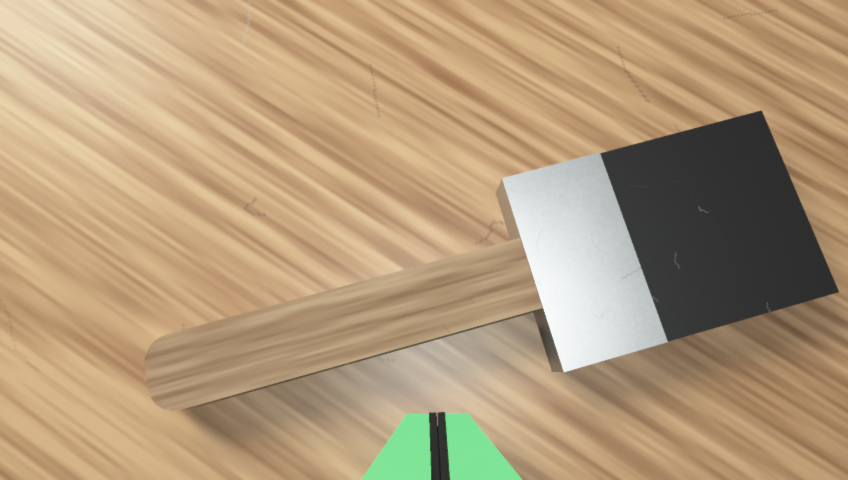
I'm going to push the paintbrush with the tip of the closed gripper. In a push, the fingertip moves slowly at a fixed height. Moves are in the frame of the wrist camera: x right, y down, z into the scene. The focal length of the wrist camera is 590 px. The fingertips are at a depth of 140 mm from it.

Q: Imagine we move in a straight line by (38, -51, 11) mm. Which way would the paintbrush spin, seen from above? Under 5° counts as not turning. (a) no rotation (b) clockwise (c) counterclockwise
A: a

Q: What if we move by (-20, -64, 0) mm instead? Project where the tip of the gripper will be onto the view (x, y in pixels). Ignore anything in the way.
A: (350, 158)

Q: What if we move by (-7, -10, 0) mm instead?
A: (408, 385)

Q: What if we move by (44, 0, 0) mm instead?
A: (622, 426)
